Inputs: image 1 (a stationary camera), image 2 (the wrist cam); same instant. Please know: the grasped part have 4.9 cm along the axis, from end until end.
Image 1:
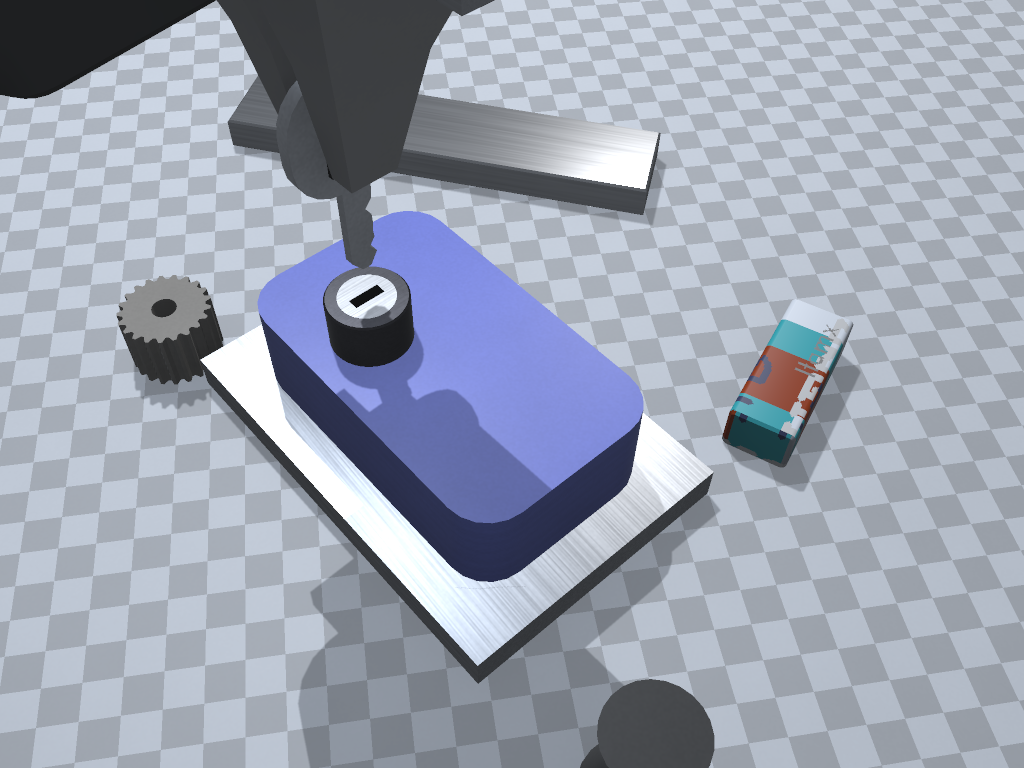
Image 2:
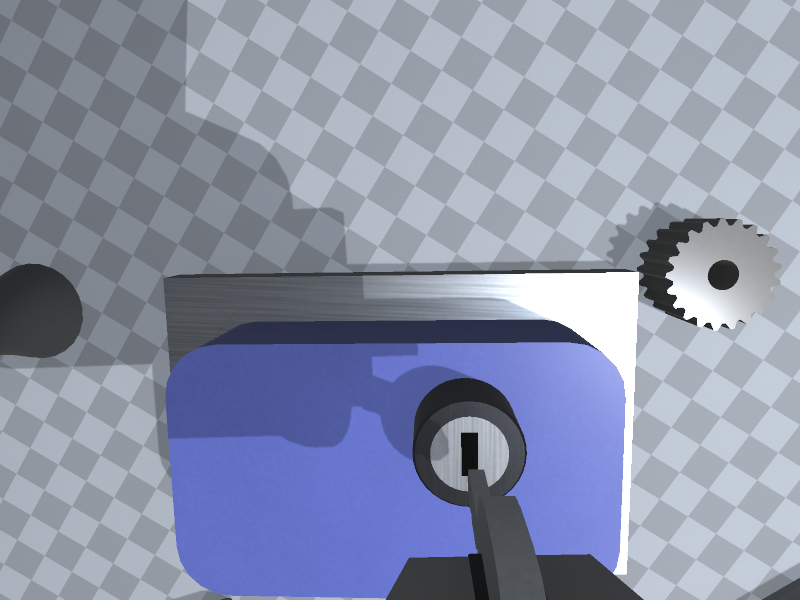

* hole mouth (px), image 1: (366, 296)
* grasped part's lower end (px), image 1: (364, 264)
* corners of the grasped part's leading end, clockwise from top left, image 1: (357, 263), (364, 259), (371, 264), (363, 269)
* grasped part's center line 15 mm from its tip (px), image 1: (356, 210)
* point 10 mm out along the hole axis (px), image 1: (362, 263)
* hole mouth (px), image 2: (469, 454)
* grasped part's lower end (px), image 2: (475, 483)
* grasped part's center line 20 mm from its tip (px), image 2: (490, 562)
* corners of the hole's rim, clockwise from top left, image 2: (461, 432), (477, 432), (477, 475), (461, 475)
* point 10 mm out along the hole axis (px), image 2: (474, 481)
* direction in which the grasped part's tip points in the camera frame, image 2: [0.04, -0.14, 0.99]
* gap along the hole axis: 9.3 mm
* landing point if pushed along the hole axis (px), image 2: (470, 457)
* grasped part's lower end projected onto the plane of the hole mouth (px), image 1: (368, 294)
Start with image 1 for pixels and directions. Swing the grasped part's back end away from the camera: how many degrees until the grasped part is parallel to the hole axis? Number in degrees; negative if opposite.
-0.3
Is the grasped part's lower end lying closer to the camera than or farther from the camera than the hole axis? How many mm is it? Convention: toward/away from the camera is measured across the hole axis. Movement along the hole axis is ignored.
farther, 0.5 mm
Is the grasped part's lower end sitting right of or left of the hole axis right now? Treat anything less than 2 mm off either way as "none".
none
